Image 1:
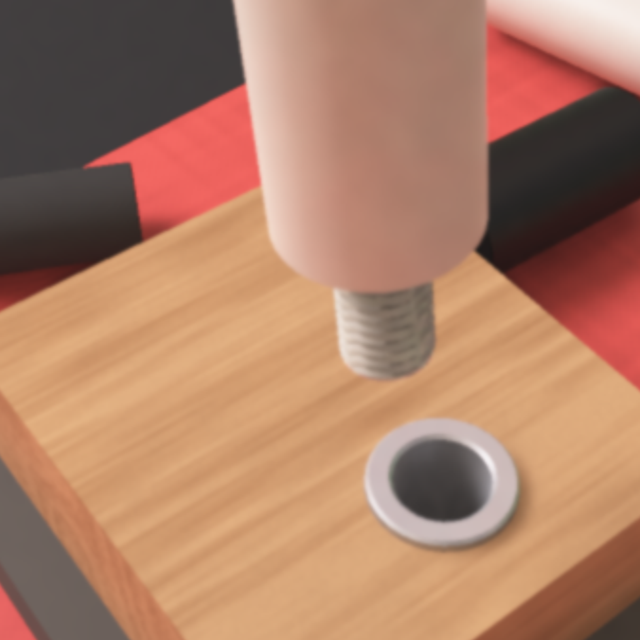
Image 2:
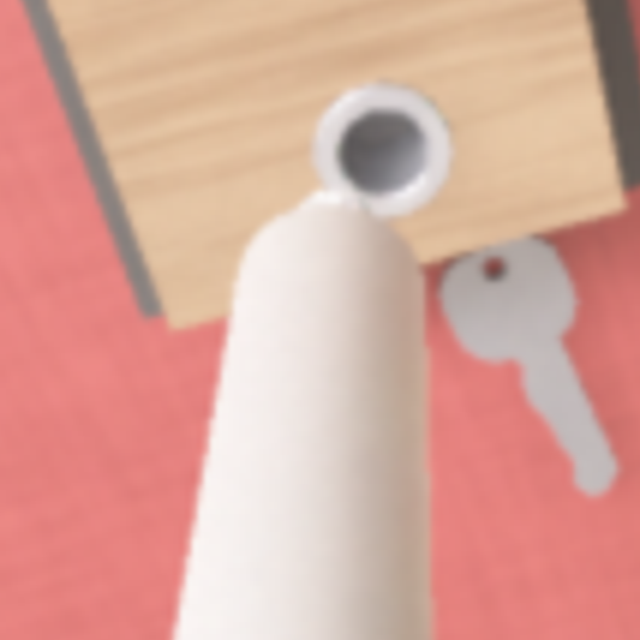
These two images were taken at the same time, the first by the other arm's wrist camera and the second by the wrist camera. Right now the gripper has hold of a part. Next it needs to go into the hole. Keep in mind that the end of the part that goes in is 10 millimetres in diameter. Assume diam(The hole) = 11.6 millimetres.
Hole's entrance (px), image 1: x=442, y=477
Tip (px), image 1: x=387, y=347
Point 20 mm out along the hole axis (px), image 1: x=453, y=362
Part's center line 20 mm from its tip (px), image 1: x=376, y=200
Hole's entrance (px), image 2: x=384, y=154
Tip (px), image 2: x=336, y=228
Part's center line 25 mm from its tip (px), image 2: x=329, y=318
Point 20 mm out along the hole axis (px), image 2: x=394, y=220
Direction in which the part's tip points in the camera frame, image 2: [0.00, -0.56, 0.83]
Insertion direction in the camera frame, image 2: [-0.07, -0.59, 0.80]
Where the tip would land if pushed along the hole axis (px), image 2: x=328, y=147
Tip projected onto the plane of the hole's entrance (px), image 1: x=381, y=489
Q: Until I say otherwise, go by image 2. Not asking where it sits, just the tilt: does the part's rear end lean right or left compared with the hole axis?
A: Left
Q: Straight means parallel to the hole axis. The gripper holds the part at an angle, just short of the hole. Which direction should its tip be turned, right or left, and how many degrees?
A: Left, 3.7 degrees
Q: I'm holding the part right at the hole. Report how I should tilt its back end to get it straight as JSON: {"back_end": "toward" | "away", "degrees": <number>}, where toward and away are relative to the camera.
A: {"back_end": "away", "degrees": 3.0}
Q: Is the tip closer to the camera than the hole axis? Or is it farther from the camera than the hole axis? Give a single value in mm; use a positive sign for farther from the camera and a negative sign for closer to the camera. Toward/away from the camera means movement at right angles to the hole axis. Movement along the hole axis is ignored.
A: -2
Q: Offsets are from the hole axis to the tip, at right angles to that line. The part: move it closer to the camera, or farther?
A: Farther
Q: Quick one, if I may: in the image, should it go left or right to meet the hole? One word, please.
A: right
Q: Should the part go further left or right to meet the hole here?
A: right
